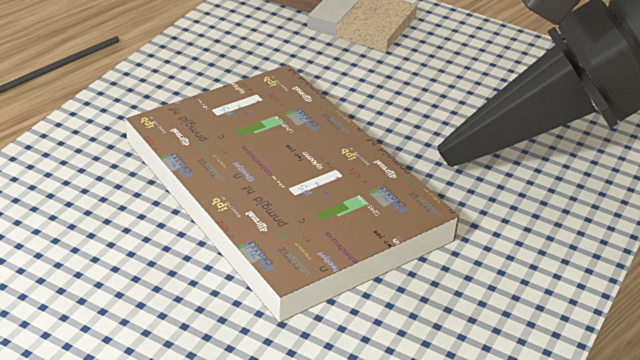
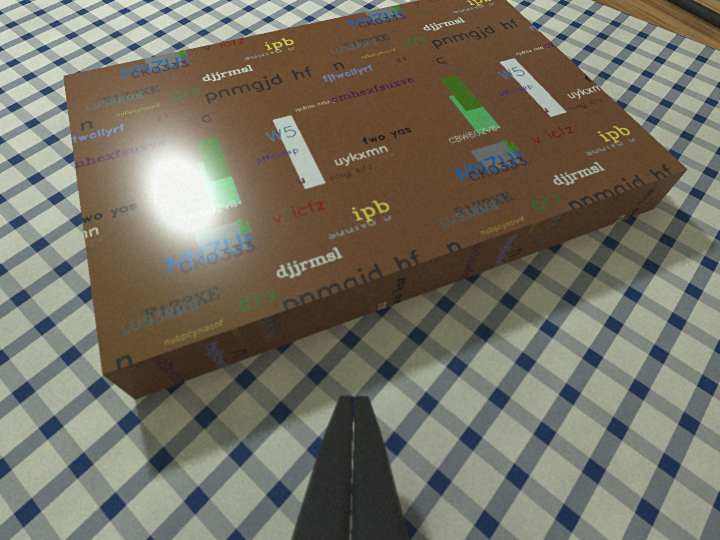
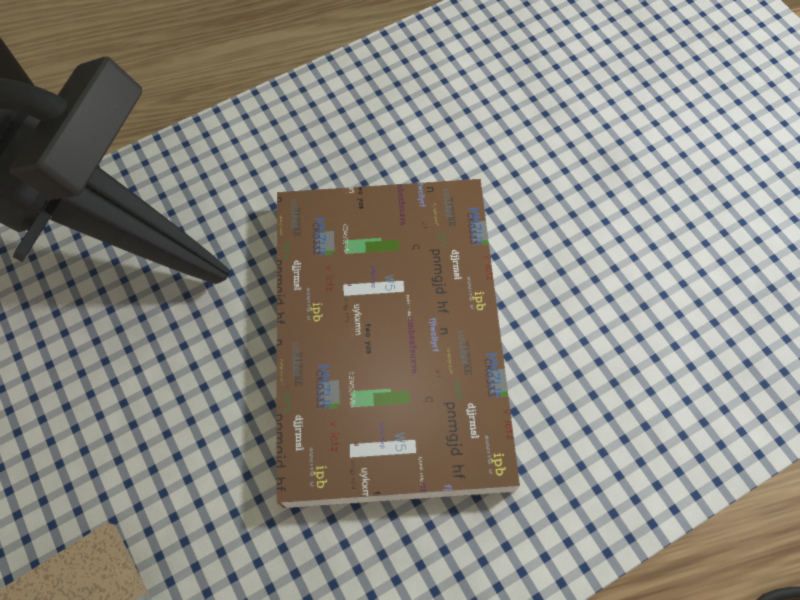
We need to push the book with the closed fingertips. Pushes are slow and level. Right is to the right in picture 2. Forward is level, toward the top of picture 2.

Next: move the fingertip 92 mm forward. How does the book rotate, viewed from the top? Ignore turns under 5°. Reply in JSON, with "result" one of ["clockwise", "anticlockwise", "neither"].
{"result": "neither"}

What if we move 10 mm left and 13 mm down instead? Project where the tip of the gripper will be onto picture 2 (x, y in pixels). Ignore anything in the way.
(319, 431)

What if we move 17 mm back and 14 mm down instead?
(352, 497)
